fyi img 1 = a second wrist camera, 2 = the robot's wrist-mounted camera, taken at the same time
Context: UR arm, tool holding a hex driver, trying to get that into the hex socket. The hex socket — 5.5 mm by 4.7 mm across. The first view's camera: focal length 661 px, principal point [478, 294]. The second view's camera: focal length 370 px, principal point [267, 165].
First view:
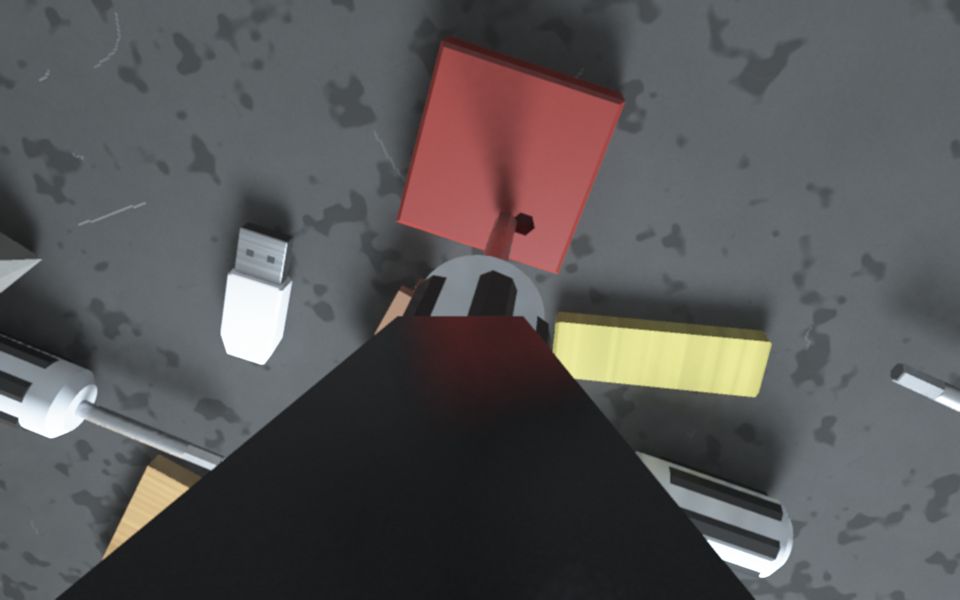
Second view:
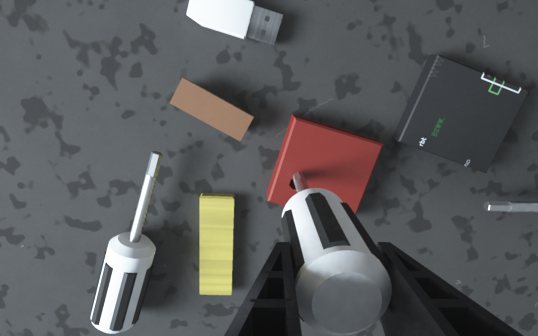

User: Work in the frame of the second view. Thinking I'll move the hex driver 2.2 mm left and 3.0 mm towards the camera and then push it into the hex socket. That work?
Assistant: No. That move goes the wrong way. Turn the hex driver 17° clockwise, as seen from its rear end. Shift the hex driver 2.2 mm left and 3.0 mm away from the camera. Then slide it straight in.
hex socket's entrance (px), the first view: [523, 224]
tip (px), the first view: [505, 221]
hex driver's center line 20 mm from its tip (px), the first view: [496, 256]
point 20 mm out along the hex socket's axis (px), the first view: [515, 259]
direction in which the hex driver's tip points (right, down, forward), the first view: [0.13, -0.43, 0.90]
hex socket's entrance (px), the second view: [295, 183]
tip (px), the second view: [298, 176]
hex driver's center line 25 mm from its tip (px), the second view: [305, 197]
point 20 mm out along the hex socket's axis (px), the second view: [300, 200]
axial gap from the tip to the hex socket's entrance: 1.4 mm
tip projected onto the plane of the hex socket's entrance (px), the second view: [297, 175]
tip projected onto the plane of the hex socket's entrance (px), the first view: [506, 218]
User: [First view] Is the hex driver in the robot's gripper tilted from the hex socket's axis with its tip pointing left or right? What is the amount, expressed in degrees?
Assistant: 0°
